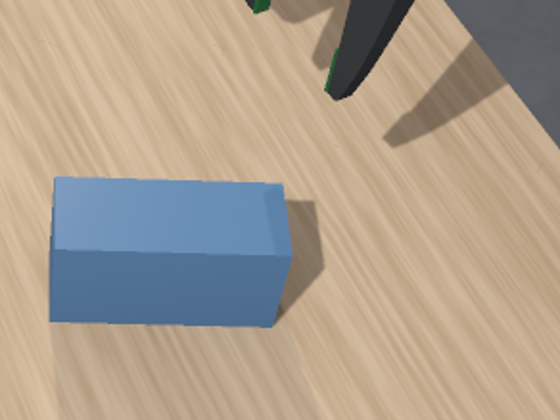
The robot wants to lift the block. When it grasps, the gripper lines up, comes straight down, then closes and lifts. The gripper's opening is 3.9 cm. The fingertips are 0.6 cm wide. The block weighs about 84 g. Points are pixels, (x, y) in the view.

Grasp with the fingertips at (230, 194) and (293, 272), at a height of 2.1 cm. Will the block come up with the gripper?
No
